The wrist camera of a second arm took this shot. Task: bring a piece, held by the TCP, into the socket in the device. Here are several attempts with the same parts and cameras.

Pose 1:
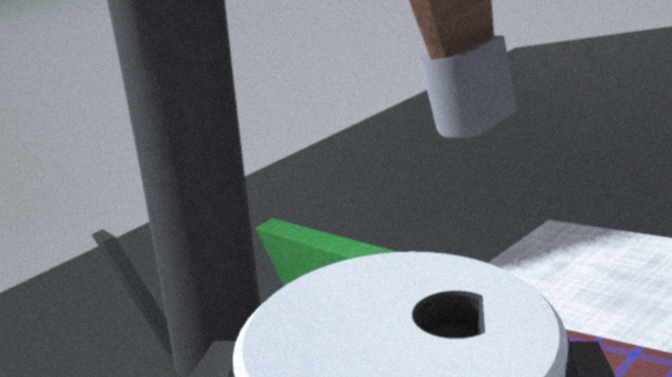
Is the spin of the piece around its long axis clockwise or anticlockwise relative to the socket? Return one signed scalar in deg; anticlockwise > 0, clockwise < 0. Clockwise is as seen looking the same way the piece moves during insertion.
-36
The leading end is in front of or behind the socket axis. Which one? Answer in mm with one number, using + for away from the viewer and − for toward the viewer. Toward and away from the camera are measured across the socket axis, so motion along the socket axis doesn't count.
3.5
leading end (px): x=479, y=123
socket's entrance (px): x=455, y=313
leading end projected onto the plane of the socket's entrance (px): x=475, y=299

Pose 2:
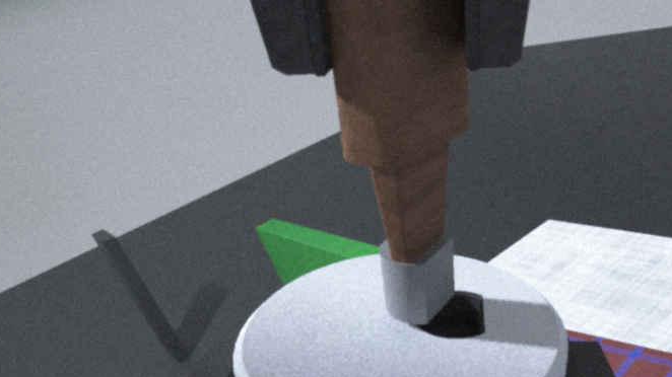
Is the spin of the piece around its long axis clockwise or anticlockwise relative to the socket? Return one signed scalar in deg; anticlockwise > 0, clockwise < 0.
-26
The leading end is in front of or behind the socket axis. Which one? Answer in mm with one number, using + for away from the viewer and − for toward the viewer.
0.6
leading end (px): x=422, y=304
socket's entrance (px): x=455, y=313
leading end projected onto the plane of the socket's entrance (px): x=423, y=311

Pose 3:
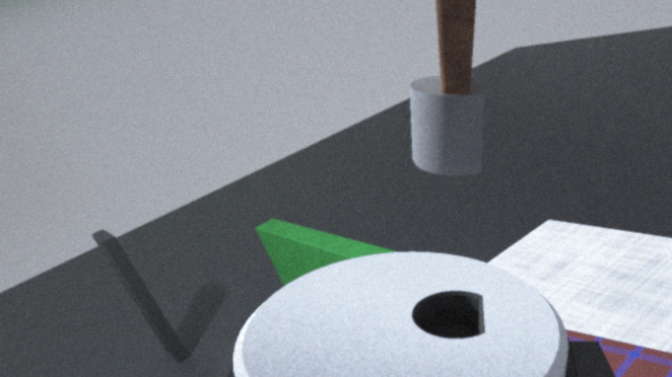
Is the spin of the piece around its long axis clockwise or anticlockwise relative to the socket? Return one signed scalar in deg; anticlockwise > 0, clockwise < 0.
0
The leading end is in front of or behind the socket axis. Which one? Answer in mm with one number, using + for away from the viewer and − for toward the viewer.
0.0
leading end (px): x=455, y=160
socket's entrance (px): x=455, y=313
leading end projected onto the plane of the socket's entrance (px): x=455, y=313

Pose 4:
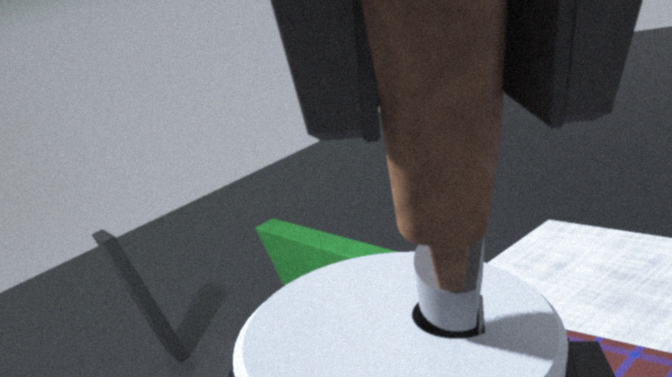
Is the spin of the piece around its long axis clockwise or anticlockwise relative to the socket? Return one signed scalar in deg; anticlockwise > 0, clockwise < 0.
-8
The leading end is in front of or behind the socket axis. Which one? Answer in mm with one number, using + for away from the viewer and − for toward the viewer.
-1.7
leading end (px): x=457, y=299
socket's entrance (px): x=455, y=313
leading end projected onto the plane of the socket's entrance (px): x=457, y=320
